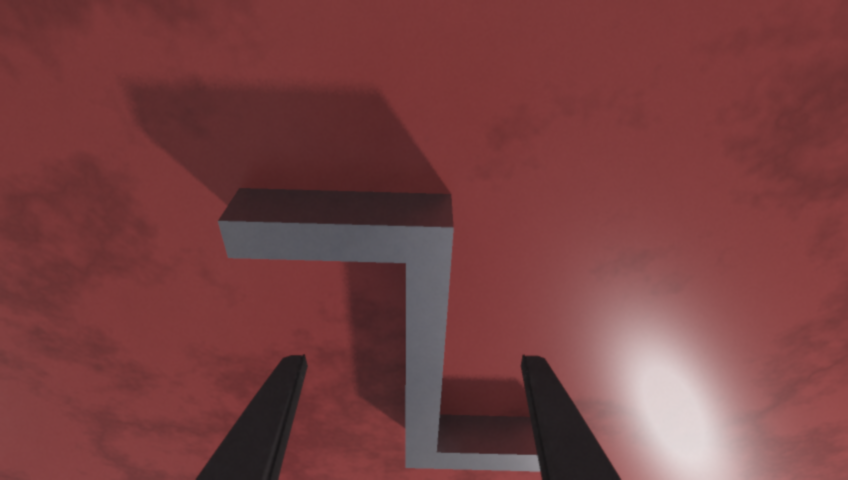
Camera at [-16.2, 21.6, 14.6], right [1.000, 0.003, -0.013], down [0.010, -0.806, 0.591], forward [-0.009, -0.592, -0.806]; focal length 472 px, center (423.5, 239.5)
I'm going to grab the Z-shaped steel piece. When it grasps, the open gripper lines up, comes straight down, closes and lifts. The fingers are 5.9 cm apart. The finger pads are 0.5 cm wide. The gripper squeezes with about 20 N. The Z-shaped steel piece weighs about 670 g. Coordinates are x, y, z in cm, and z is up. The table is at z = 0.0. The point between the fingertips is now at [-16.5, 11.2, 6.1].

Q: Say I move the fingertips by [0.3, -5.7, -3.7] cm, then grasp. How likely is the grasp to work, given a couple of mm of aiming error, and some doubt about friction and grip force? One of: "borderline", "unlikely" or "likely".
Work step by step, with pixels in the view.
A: Open fingertips: [352, 379] and [496, 379]
Their height above the table: 2.4 cm
Way in: clear.
Between the pads: nothing. They close 0.3 cm short of it.
Answer: unlikely
